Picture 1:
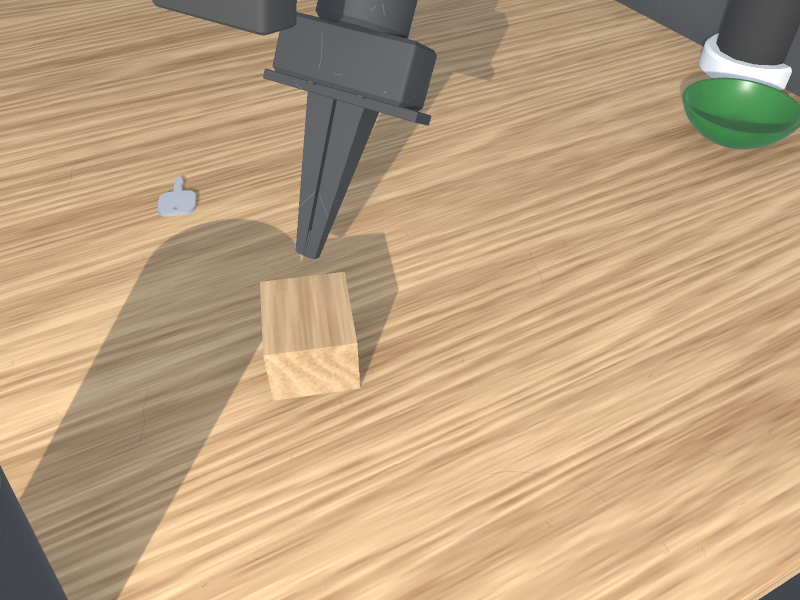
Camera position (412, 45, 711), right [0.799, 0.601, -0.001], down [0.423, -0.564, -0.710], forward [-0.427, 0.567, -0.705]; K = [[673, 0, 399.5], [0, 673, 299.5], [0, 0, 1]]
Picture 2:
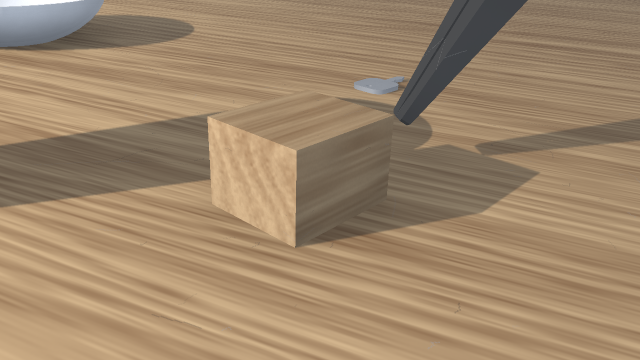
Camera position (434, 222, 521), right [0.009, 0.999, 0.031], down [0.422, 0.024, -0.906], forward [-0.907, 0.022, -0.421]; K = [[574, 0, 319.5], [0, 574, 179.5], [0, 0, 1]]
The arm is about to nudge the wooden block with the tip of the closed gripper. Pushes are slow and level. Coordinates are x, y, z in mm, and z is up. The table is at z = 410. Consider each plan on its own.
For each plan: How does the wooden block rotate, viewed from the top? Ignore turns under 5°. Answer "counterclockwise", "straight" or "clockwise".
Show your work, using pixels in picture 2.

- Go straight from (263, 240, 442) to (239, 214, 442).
Center of mass: (301, 160)
Path: (365, 180) to (286, 149)
Looking along the push, its line passes 19 mm left of the center of mass.
Pushing on the left turns it clockwise.
Answer: clockwise

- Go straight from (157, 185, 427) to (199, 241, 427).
Center of mass: (301, 160)
Path: (236, 114) to (353, 148)
Looking along the push, its line passes 28 mm left of the center of mass.
Pushing on the left turns it clockwise.
Answer: clockwise

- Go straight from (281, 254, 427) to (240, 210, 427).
Center of mass: (301, 160)
Path: (410, 248) to (275, 187)
Looking along the push, its line passes 23 mm left of the center of mass.
Pushing on the left turns it clockwise.
Answer: clockwise

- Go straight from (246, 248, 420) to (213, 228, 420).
Center of mass: (301, 160)
Path: (379, 214) to (323, 176)
Looking along the push, its line passes 10 mm right of the center of mass.
Pushing on the right turns it counterclockwise.
Answer: counterclockwise

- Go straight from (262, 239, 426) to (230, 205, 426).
Center of mass: (301, 160)
Path: (357, 221) to (264, 179)
Looking along the push, its line passes 19 mm left of the center of mass.
Pushing on the left turns it clockwise.
Answer: clockwise
